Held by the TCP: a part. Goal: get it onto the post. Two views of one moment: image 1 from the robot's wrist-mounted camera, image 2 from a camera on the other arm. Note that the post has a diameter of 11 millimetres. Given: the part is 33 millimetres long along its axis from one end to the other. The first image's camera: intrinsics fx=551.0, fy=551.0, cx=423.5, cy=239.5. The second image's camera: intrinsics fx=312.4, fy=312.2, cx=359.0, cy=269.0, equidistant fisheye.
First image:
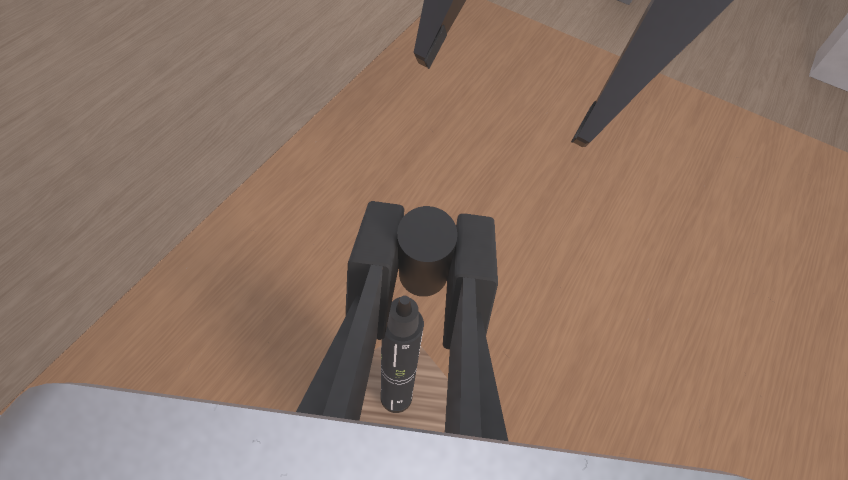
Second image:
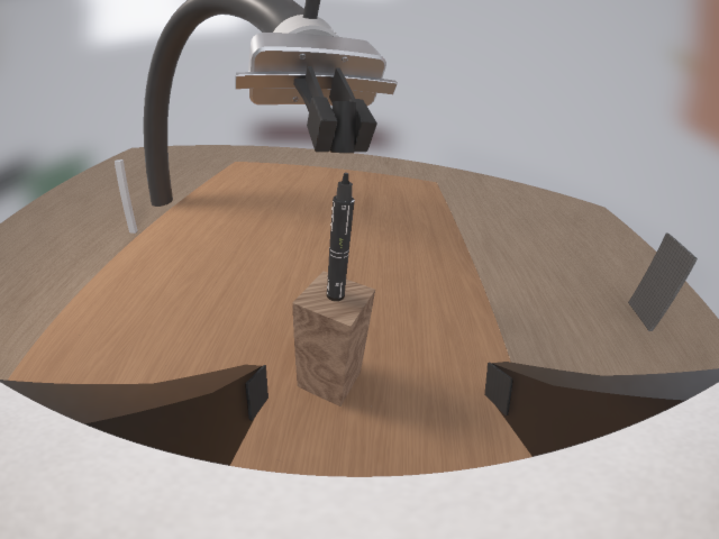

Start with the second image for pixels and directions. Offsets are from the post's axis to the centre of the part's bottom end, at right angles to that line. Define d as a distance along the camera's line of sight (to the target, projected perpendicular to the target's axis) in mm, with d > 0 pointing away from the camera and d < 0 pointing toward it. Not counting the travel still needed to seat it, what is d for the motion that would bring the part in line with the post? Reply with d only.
3.9
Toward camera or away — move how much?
3.9 mm away from the camera.
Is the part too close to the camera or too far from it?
Too close
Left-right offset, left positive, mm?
3.7 mm
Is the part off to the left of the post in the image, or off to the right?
It's off to the left.
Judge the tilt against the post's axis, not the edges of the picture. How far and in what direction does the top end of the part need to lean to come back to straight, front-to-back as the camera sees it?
12° toward the camera
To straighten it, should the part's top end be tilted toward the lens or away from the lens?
Toward the lens, 12 degrees.
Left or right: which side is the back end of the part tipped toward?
Left
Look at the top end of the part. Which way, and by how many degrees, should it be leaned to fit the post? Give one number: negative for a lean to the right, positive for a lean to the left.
-3°
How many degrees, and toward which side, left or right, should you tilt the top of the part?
3 degrees, right
